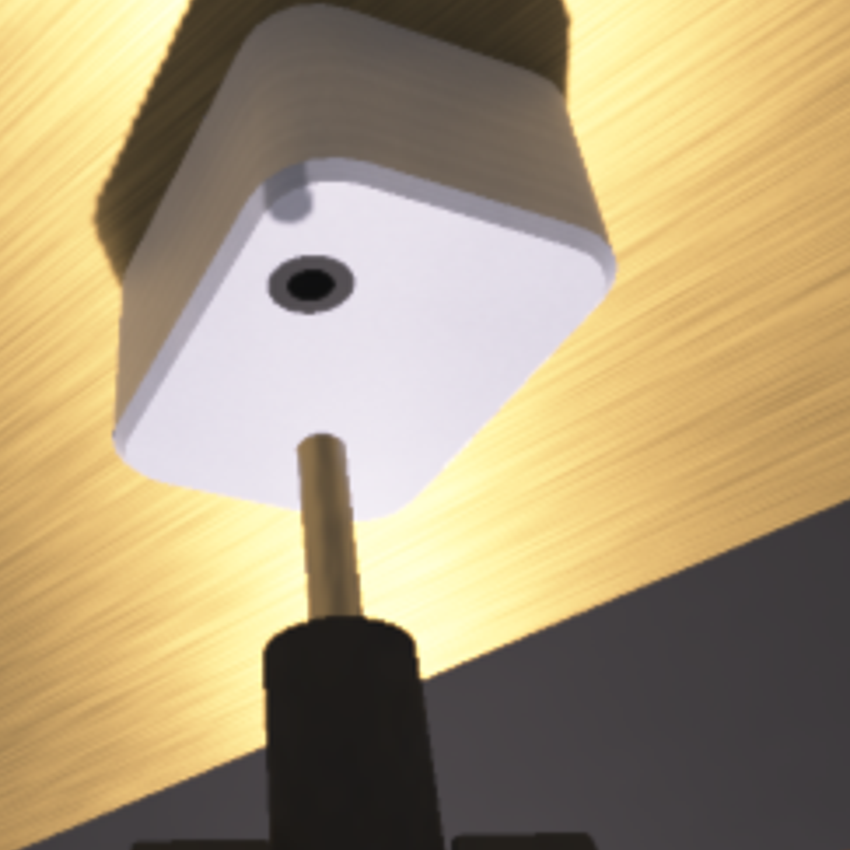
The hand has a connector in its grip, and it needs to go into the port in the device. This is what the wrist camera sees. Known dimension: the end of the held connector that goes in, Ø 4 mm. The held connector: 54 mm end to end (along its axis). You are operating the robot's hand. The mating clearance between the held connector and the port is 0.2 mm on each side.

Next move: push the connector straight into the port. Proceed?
Yes. It's lined up and straight, so slide it straight in.
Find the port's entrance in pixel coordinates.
(311, 285)
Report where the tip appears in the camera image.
(320, 442)
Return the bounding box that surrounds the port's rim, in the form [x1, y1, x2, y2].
[286, 268, 335, 300]
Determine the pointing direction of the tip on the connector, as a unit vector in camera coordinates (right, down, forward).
[-0.01, -0.71, 0.71]
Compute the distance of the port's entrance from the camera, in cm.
11.2 cm
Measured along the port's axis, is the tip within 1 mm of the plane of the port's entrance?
no
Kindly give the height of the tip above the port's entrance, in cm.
1.74 cm
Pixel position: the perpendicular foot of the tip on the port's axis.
(324, 444)
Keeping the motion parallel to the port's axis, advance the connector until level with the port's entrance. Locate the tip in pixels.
(307, 283)
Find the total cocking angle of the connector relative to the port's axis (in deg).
1 degree
